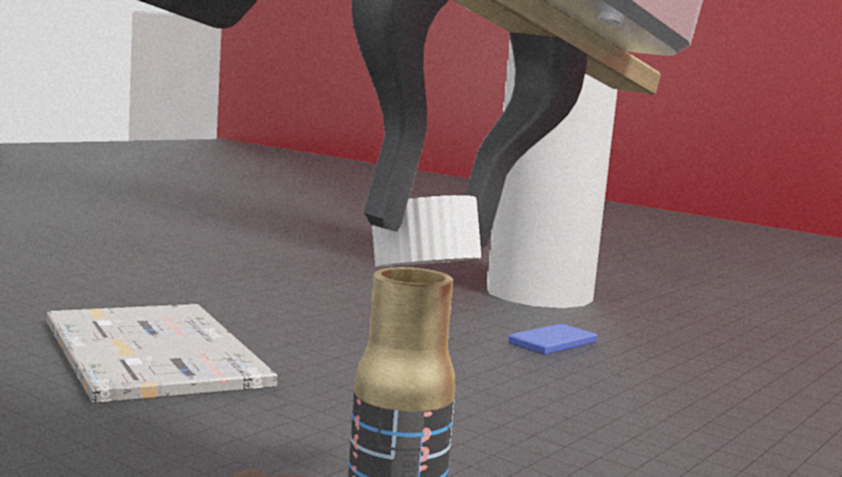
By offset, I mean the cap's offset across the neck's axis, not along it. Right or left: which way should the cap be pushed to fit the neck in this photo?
It should be pushed to the left.
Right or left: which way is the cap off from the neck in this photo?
It's off to the right.
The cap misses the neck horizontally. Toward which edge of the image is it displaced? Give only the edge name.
right
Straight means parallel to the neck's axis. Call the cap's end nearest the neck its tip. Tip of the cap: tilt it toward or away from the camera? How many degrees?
Away, 13°
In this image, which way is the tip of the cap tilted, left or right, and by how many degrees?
Right, 9 degrees
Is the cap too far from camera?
No
